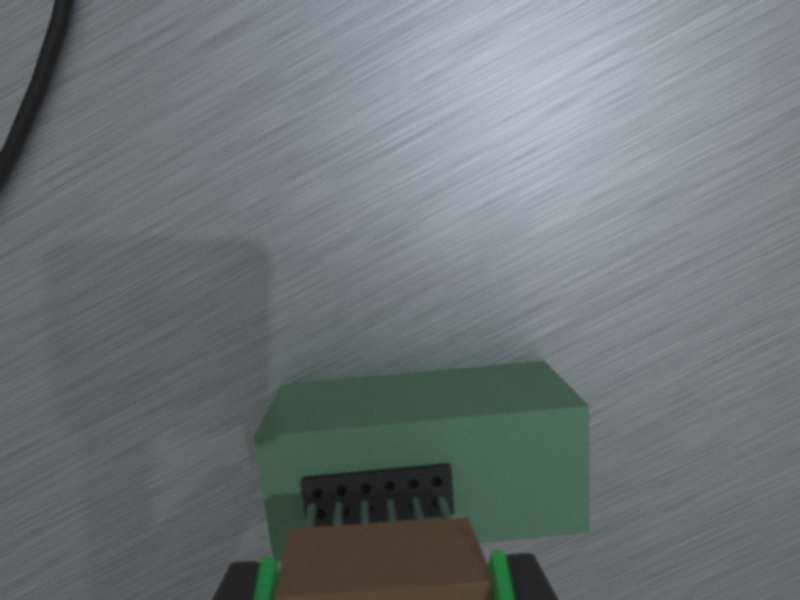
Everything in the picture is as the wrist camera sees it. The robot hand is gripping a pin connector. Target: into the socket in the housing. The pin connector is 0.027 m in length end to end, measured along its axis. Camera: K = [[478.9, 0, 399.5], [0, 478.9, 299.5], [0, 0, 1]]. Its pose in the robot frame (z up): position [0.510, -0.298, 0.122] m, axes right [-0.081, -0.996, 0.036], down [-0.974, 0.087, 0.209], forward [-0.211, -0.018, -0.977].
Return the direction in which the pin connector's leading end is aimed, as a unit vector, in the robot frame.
[-0.06, 0.06, -1.00]
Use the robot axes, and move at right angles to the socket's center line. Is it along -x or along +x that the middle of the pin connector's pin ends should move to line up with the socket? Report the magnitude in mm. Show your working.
Move right ≈ 0.1 mm, along [-0.10, -0.99, 0.00]
Move farther from the camera ≈ 1.0 mm, along [-0.99, 0.10, 0.00]
x: 0.1 × -0.1 + 1.0 × -0.99 = -1.0 mm
Final answer: -x, 1.0 mm
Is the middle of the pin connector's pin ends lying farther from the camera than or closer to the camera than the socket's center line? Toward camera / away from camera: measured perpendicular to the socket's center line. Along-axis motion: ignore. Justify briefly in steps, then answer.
Leading end at (377, 516), socket at (378, 499)
Gap along the axis ≈ 7.1 mm
Pushed straight in, it lands at (378, 495)
Its miss has a component of 4.1 px closer to the camera
Scale that way ≈ 4.18 px/mm
Offset = 4.1 / 4.18 = 1.0 mm
Final answer: closer
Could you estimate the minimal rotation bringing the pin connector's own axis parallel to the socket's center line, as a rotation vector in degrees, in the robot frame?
[-4, -4, 0]
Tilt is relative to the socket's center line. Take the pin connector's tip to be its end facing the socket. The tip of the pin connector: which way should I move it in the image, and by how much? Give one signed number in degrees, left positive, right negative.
-3°
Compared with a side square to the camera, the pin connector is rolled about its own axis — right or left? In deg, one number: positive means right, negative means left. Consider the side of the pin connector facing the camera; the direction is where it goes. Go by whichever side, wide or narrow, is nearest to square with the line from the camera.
+4
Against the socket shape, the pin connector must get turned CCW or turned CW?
CCW
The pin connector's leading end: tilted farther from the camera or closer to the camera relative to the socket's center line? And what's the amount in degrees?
farther, 4 degrees
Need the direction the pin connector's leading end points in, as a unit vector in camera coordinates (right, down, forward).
[-0.10, -0.14, 0.99]
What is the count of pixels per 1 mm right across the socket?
4.7
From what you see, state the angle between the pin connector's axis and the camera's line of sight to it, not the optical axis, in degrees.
33 degrees
